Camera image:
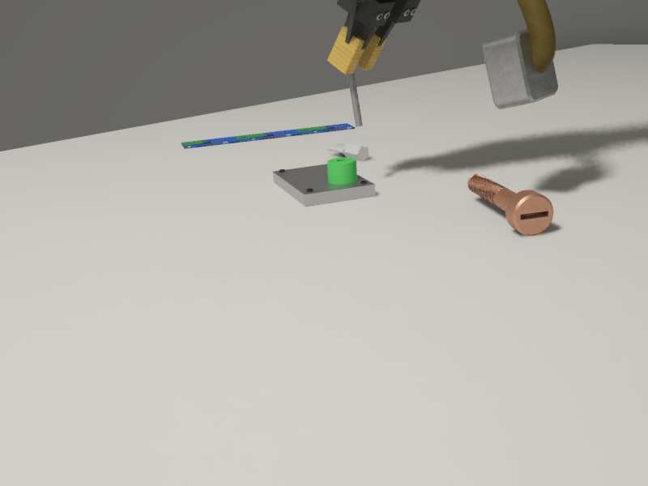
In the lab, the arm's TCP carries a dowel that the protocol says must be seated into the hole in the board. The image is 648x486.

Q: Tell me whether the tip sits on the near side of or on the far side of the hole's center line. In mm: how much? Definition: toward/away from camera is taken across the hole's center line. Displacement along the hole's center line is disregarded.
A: Hard to tell from this view: somewhere between 9.0 mm to the far side and 23.0 mm to the far side. A closer look or another angle would help.

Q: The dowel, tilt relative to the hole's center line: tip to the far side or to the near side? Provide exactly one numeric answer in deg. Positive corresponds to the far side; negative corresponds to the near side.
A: -6

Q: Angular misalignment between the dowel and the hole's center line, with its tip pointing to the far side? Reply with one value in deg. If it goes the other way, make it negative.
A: -6

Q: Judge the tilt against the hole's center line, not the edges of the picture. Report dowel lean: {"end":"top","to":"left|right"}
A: {"end":"top","to":"left"}

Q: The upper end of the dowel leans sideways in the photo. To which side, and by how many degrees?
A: Left, 6°

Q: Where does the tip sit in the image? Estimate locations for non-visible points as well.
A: (359,126)

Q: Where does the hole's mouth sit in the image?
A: (341,160)

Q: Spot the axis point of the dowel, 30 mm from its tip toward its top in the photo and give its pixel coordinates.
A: (352,80)

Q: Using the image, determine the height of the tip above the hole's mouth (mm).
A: 19.5 mm

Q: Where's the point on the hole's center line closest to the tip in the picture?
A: (339,130)

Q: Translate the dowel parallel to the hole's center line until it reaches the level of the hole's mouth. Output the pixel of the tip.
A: (360,155)

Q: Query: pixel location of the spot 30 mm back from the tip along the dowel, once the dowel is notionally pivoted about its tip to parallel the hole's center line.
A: (356,80)

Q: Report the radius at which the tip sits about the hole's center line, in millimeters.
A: 18.4 mm
